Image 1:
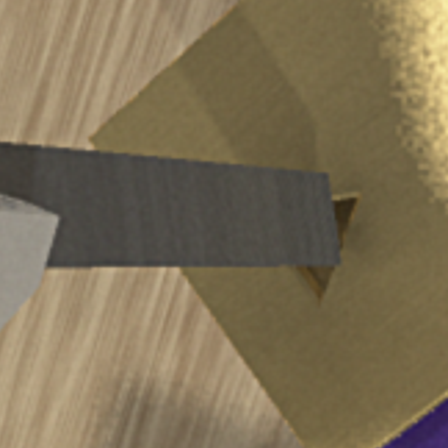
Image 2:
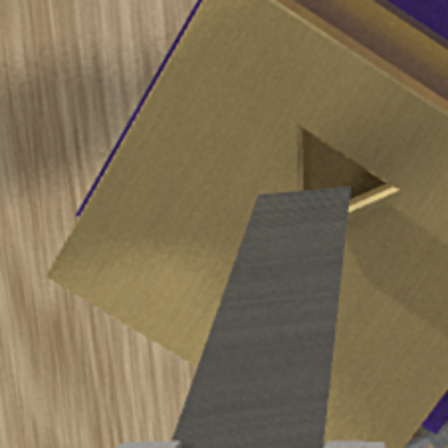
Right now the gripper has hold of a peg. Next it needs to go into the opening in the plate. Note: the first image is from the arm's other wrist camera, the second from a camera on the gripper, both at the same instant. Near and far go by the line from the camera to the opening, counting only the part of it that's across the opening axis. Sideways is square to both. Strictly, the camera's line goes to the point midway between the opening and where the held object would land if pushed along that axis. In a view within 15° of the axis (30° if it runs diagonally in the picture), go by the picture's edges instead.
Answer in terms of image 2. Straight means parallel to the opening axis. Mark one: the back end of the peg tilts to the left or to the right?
right
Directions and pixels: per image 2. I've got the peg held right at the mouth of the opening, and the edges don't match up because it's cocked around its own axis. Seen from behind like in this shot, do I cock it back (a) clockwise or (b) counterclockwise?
a
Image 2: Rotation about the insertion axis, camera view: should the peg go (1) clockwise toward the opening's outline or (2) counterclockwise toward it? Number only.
1
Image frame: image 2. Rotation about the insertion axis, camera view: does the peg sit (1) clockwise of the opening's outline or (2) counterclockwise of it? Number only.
2
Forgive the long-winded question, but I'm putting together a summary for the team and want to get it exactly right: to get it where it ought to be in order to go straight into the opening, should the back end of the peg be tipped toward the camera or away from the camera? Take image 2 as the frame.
Away
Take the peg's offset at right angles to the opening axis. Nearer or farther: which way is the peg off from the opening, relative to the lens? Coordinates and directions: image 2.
Farther
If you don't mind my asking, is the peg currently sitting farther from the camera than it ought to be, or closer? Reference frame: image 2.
farther
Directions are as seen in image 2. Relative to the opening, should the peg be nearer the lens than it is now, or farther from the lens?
Nearer
